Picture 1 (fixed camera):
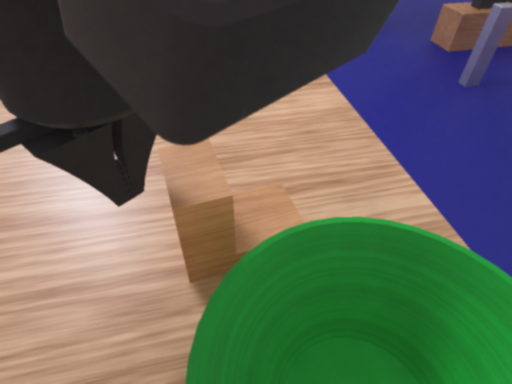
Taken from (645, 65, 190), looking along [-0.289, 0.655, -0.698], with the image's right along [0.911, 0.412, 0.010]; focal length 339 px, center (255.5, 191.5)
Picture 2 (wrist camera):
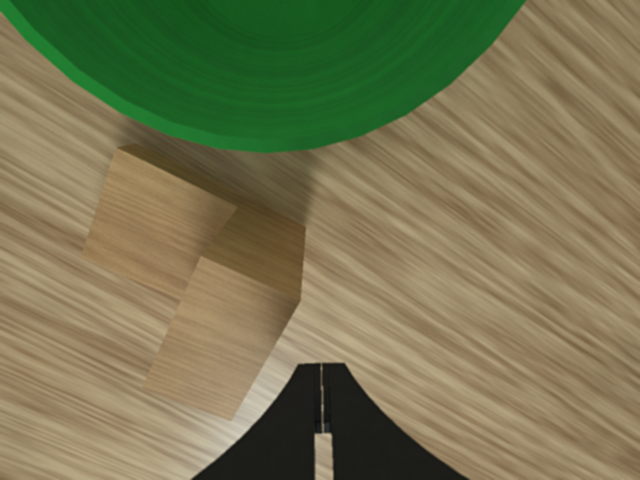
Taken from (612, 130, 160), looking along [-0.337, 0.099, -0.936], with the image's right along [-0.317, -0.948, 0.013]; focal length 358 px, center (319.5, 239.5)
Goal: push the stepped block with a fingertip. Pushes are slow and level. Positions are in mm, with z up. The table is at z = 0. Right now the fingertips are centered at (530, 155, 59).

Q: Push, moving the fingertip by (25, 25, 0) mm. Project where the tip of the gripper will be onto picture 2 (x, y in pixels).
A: (226, 329)

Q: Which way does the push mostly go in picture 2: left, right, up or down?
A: left

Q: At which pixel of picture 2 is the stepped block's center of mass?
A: (216, 271)

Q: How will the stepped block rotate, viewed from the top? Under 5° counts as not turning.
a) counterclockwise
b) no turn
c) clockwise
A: b
